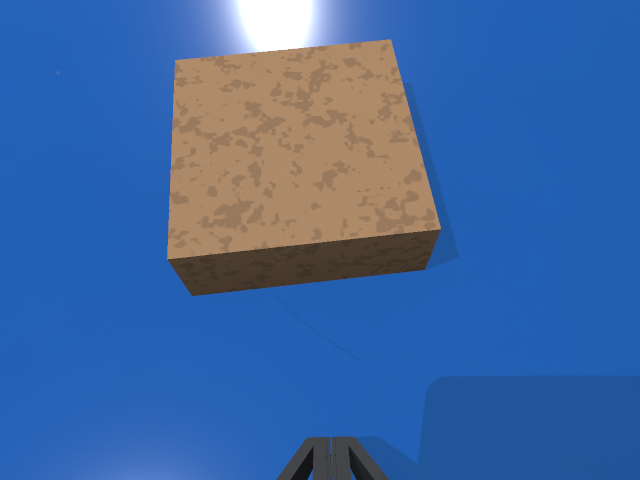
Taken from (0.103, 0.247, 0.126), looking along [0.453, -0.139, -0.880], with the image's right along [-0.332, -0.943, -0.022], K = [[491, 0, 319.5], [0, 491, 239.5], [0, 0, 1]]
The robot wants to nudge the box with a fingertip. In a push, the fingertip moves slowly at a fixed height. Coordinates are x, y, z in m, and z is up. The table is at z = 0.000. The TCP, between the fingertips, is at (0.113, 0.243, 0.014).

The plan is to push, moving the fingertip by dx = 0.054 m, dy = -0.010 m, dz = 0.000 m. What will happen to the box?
It slides along with almost no turn.

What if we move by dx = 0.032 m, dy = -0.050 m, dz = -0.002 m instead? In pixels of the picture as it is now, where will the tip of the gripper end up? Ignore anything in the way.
(470, 249)

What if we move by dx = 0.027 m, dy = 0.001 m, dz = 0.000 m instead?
(289, 330)

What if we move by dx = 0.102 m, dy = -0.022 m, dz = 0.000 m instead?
(283, 86)
